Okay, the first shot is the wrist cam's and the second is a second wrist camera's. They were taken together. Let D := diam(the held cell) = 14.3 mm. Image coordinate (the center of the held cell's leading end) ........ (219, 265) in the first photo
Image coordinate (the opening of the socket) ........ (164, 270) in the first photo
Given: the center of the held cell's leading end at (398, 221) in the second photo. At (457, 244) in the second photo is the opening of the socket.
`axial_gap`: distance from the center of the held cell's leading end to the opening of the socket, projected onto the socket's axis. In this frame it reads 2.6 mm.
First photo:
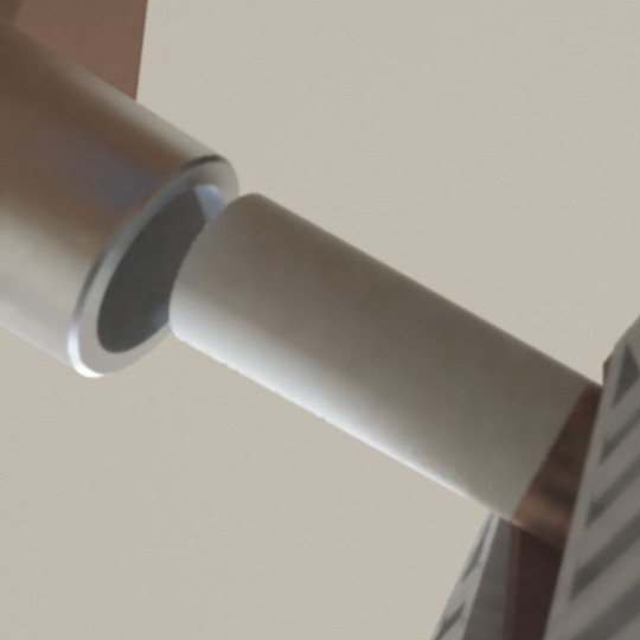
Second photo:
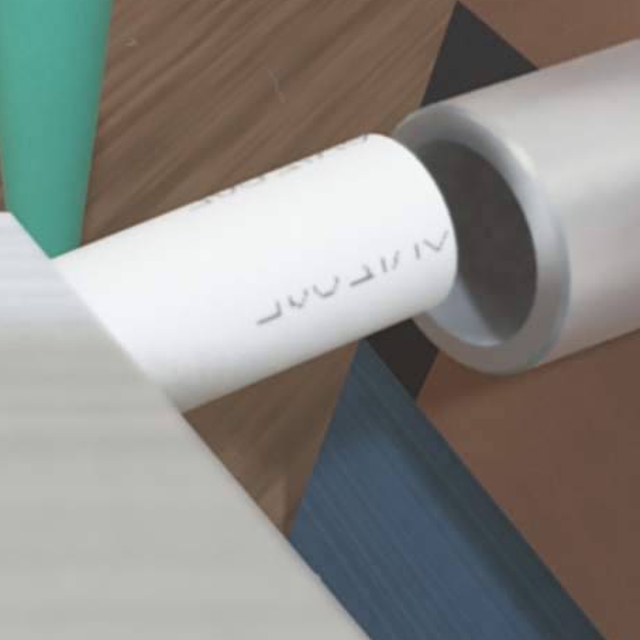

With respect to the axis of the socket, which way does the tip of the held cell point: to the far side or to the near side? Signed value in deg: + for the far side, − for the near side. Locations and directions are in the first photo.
4
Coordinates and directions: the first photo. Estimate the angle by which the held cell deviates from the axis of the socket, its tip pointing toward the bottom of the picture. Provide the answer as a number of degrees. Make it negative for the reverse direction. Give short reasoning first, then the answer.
Tip at (219, 265)
30 mm back along its center line: (523, 435)
If it were straight, that would be at (516, 448)
The difference has a component of 14.4 px toward the top of the picture
At about 11.31 px/mm, that's 14.4 / 11.31 = 1.3 mm
Its rear end leans asin(1.3 / 30) = 2° that way, so its tip points toward the bottom of the picture
=> 2
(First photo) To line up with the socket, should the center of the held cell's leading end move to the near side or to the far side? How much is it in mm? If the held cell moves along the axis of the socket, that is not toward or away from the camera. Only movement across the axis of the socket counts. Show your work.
The first photo: tip at (219, 265), socket at (164, 270)
The second photo: tip at (398, 221), socket at (457, 244)
Let g be the gap along the axis, d the offset away from the first photo's camera, and s the offset downward in the first photo
s ≈ -2.8 mm
In the first photo it looks 3.3 mm out along the axis: 0.93 g + 0.36 d + 0.01 s = 3.3
In the second photo it looks -3.2 mm across the axis (down is positive): -0.97 d + 0.23 s = -3.2
Solving: g = 2.6 mm, d = 2.6 mm
=> 2.6 mm to the near side
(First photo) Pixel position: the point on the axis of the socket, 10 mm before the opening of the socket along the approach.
(270, 335)
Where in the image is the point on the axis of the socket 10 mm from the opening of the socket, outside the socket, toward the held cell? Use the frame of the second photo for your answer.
(342, 284)
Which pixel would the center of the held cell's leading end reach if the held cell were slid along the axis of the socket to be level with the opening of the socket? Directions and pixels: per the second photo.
(427, 211)
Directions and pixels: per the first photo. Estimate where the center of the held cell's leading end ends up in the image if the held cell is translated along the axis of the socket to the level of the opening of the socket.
(193, 249)
